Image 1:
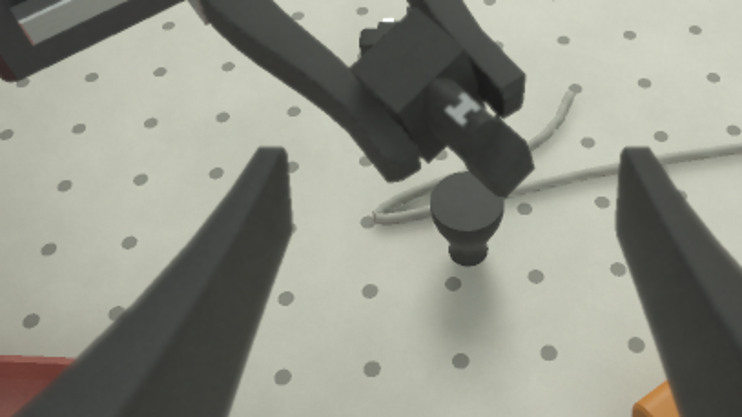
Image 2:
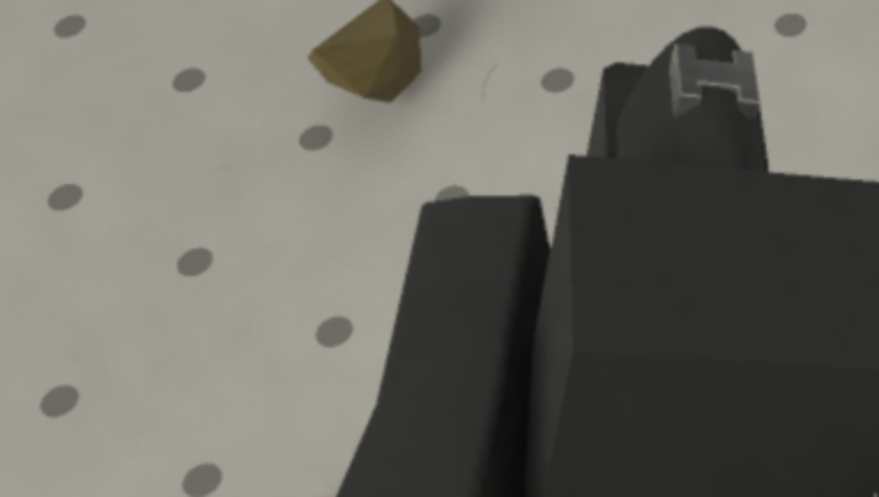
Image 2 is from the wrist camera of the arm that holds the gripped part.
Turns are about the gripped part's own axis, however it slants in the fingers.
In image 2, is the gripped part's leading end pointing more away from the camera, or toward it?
Away

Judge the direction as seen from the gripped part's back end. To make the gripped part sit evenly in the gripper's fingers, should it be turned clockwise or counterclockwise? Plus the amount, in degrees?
Counterclockwise, 15°

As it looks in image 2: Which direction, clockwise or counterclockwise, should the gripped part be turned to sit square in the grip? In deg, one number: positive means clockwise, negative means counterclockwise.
-15

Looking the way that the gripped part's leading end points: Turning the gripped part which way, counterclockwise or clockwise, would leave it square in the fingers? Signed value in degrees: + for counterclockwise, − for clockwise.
15

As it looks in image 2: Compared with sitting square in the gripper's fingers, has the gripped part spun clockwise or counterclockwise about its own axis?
Clockwise
